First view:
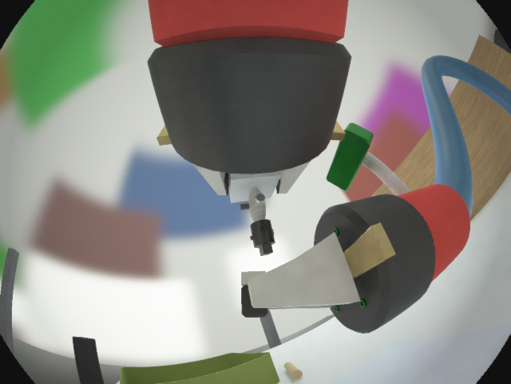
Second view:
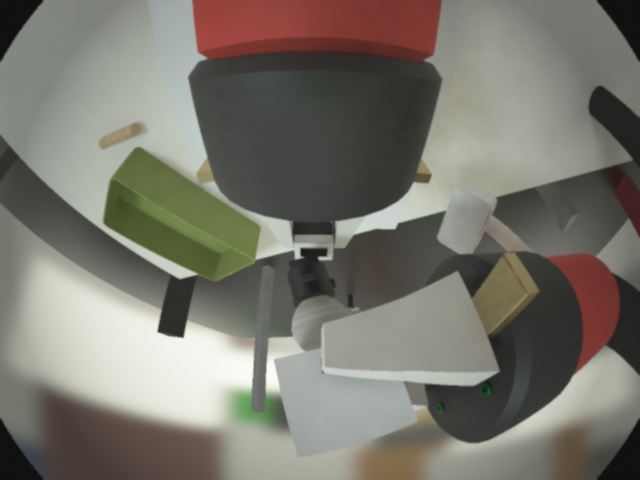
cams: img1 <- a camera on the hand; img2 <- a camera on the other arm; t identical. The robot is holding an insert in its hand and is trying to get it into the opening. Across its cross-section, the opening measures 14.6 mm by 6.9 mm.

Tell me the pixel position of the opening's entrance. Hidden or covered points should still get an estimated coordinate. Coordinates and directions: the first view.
[253, 275]
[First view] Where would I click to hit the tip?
[266, 254]
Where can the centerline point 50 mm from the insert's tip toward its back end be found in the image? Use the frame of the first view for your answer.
[252, 182]
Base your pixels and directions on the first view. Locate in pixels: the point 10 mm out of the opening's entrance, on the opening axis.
[253, 258]
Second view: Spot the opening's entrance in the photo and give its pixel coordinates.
[313, 252]
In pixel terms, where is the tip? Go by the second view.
[303, 260]
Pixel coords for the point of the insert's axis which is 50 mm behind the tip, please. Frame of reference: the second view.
[334, 369]
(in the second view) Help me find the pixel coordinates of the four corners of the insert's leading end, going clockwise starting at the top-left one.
[289, 261], [316, 253], [317, 260], [291, 267]
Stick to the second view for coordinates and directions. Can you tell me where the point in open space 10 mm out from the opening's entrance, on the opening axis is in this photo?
[313, 266]
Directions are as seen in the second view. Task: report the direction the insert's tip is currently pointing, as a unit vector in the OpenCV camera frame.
[-0.26, -0.74, 0.62]
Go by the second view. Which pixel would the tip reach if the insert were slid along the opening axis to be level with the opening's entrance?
[304, 240]
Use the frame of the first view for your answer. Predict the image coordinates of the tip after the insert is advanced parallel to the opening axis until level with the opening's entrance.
[267, 276]
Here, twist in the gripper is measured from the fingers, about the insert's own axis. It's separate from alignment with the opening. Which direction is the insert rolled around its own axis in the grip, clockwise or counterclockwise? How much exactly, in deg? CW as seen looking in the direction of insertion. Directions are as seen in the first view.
counterclockwise, 7°
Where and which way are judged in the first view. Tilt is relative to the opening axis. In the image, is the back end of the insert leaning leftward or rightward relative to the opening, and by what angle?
Leftward, 8°
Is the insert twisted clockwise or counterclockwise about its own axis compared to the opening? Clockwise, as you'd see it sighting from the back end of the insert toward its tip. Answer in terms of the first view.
counterclockwise
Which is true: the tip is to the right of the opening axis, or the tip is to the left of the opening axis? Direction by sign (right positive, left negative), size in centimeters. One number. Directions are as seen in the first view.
0.80
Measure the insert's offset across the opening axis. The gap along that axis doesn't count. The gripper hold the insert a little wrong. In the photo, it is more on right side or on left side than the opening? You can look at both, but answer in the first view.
Right side
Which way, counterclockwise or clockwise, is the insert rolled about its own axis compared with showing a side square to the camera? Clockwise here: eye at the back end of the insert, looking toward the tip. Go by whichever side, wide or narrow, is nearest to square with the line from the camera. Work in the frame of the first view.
counterclockwise
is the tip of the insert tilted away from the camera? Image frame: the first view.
yes
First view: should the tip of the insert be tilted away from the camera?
no
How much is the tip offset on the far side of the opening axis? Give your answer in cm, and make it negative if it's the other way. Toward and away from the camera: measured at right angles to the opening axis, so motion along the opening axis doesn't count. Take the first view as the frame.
0.49
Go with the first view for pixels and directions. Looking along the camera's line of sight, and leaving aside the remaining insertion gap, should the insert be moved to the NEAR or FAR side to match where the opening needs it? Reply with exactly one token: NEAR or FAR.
NEAR
